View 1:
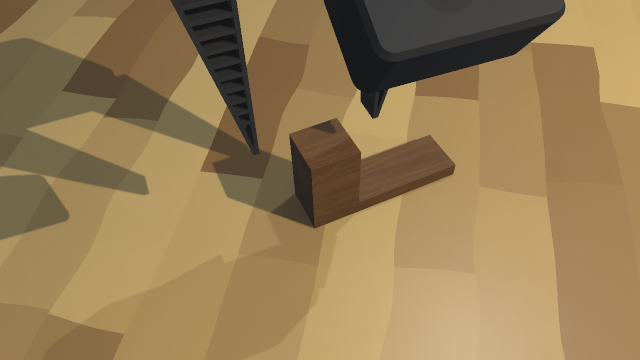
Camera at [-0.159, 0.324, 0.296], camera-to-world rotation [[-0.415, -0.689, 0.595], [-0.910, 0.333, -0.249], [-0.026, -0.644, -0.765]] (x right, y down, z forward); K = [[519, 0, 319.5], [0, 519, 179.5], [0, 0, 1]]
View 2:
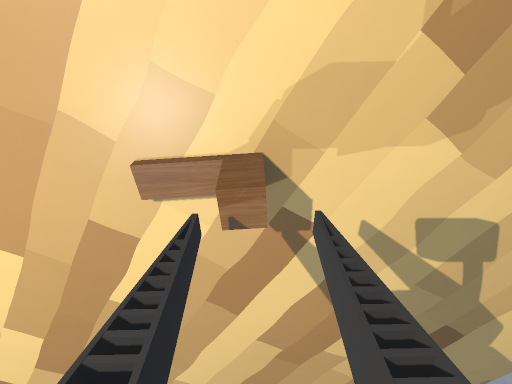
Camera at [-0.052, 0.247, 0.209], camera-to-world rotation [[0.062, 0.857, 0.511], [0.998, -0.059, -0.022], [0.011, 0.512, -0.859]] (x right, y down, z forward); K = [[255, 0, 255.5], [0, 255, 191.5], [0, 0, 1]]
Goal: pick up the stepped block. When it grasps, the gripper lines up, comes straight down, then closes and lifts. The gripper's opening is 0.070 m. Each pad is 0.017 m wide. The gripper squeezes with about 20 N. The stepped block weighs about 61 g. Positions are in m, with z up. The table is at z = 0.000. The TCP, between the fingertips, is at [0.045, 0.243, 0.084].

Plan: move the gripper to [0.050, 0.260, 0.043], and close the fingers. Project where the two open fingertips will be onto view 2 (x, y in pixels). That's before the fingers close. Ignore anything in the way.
[233, 195] and [325, 193]

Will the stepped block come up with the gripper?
No

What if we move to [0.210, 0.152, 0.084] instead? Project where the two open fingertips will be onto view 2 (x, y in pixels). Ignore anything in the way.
[135, 367] and [208, 365]

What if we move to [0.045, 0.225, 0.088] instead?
[169, 229] and [285, 227]

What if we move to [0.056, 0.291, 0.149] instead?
[293, 335] and [461, 331]

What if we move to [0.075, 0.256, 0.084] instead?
[227, 258] and [331, 256]
